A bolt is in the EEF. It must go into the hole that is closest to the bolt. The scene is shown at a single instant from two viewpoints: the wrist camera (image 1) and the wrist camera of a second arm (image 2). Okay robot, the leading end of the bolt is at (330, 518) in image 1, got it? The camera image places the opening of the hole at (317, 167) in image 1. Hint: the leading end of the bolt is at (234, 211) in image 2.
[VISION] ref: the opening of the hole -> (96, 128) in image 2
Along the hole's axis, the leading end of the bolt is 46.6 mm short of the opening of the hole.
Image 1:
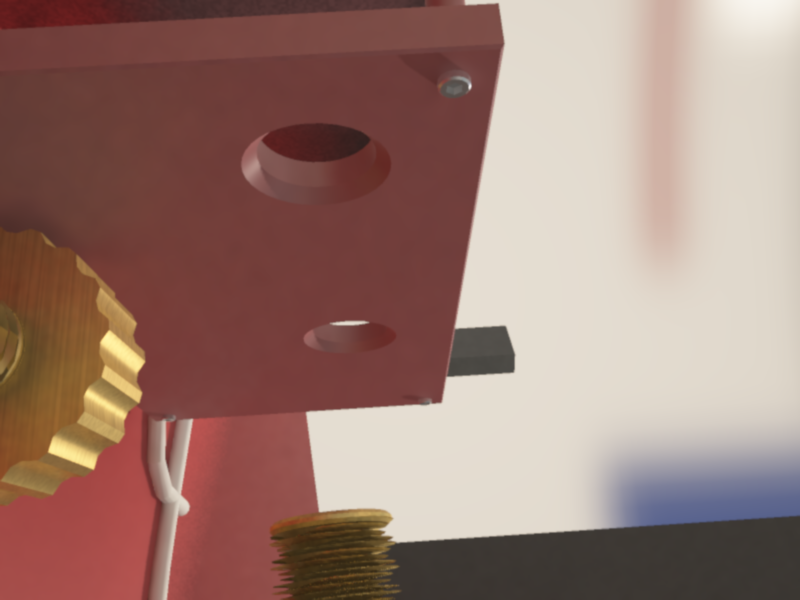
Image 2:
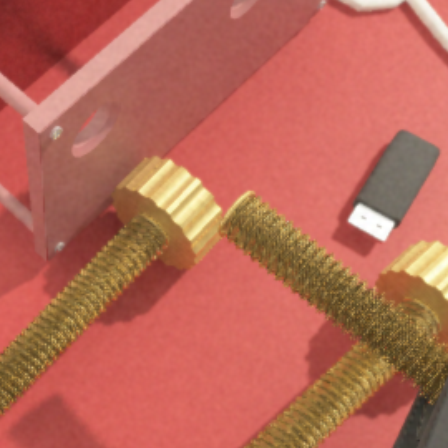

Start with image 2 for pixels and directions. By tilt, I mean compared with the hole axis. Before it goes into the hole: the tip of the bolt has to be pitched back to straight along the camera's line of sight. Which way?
Toward the lens
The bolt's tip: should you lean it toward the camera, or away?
toward
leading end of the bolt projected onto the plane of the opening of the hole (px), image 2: (115, 112)
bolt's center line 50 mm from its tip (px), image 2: (377, 325)
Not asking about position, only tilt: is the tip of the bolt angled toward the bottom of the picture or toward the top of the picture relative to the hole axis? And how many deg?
down, 1°
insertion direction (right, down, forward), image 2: [-0.71, -0.66, 0.24]
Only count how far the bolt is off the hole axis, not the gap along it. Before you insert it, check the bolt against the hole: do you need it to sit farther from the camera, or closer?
Closer
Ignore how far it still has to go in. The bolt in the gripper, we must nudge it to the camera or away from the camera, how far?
To the camera, 3.6 mm.
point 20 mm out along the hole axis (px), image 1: (320, 299)
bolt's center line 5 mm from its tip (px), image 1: (334, 560)
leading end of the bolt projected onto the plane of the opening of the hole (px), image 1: (321, 196)
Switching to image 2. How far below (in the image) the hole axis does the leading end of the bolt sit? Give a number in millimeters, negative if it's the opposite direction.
-7.1
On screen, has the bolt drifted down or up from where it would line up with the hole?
Up
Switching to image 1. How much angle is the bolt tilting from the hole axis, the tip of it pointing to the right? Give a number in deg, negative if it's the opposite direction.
-3
